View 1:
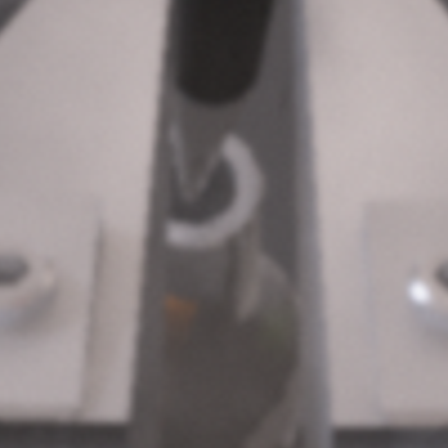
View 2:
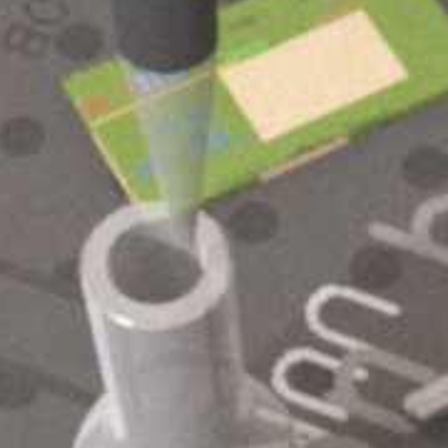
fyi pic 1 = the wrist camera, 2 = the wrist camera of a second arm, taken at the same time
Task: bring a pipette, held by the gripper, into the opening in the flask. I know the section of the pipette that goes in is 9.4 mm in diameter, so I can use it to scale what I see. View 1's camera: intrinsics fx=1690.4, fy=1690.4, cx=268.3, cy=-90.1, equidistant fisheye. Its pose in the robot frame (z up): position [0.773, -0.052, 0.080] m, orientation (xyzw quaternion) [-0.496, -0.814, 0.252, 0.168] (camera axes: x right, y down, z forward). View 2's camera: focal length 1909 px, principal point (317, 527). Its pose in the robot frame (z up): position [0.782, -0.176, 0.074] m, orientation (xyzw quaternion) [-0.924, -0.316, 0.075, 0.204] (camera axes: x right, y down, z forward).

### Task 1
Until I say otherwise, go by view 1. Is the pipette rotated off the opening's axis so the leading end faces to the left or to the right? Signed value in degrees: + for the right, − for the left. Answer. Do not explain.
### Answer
-5

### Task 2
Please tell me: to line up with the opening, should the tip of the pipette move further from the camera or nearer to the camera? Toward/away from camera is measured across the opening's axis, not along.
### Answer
further

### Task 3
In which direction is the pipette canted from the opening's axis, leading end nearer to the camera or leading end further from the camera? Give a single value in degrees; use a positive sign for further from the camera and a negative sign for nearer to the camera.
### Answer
0
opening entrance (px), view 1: (192, 183)
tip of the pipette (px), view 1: (190, 195)
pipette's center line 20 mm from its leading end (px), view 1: (203, 114)
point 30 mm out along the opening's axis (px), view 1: (188, 58)
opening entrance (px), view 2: (156, 261)
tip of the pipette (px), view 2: (186, 244)
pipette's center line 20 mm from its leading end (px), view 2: (175, 116)
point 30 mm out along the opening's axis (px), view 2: (129, 89)
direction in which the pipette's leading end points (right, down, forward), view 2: [0.00, 0.50, 0.86]
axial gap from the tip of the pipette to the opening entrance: 5 mm
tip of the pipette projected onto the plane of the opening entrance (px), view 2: (189, 267)
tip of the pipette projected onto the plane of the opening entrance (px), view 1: (190, 211)

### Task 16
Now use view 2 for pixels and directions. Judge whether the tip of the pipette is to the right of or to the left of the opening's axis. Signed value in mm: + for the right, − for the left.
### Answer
+3
